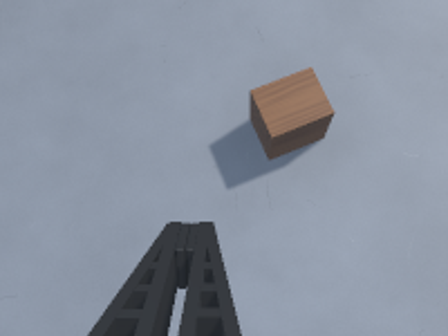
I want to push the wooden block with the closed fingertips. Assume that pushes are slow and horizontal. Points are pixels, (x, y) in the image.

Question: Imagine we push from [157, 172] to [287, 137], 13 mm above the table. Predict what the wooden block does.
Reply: It slides, and turns counterclockwise by about 30° (seen from above).
